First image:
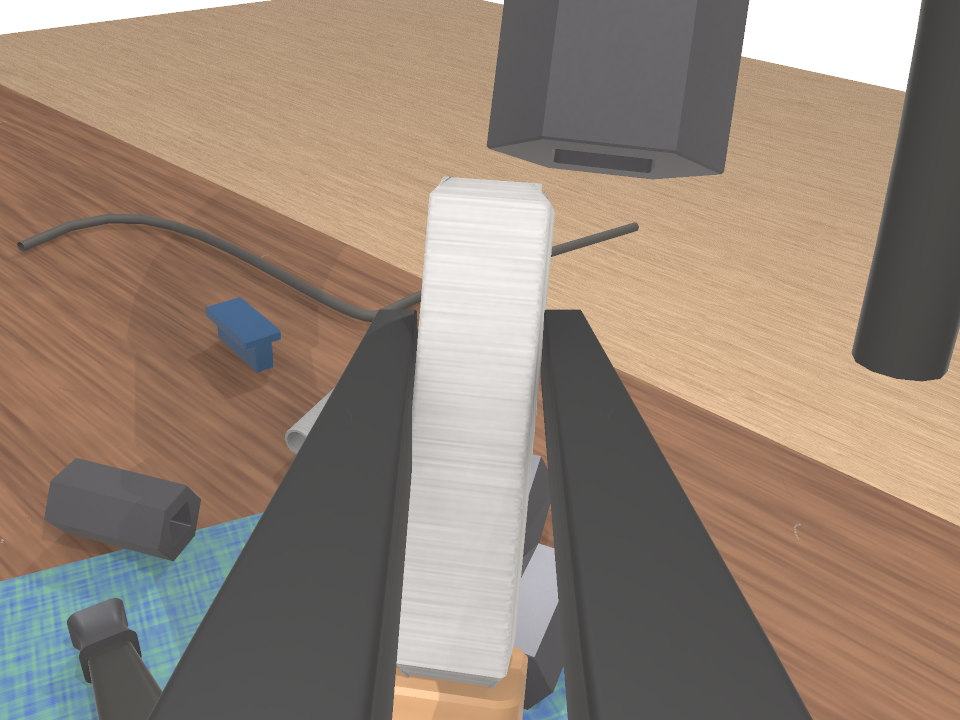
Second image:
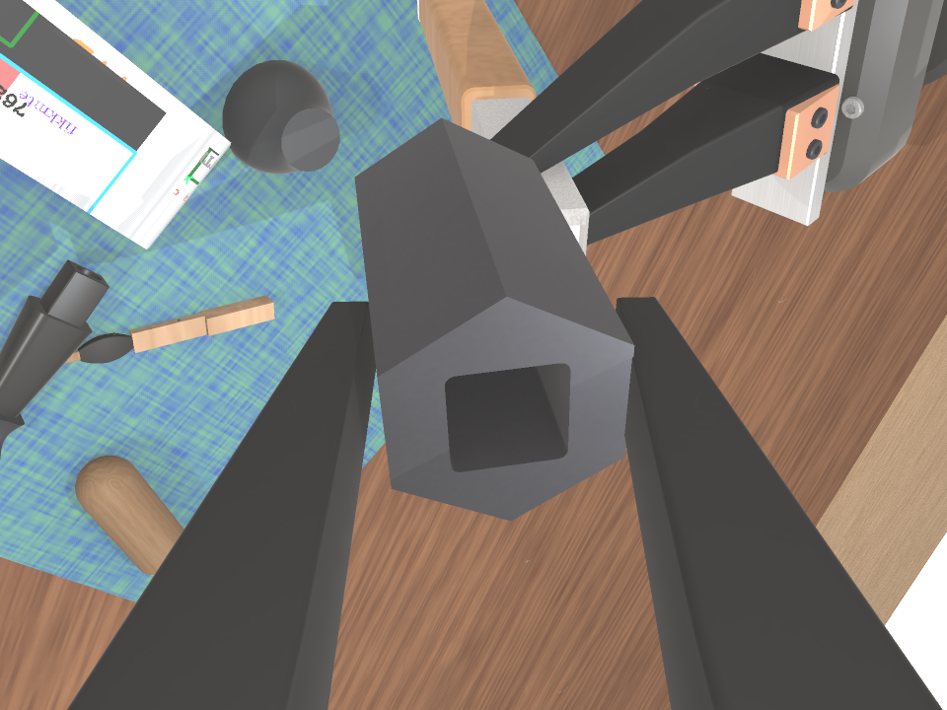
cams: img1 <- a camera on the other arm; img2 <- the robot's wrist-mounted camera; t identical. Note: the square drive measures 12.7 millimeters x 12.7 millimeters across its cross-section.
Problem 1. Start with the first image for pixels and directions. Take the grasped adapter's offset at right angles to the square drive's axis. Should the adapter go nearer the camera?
Yes

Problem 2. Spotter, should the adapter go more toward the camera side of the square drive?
Yes

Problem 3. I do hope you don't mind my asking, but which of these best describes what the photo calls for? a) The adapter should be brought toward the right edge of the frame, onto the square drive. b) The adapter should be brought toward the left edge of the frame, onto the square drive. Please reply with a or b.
b

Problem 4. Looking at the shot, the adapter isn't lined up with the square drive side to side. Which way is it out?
Right

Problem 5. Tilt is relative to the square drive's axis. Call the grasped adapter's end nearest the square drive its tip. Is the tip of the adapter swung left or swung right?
It's swung left.

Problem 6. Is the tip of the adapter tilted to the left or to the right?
The tip is tilted to the left.

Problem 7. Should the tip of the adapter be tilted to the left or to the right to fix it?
The tip should be tilted to the right.
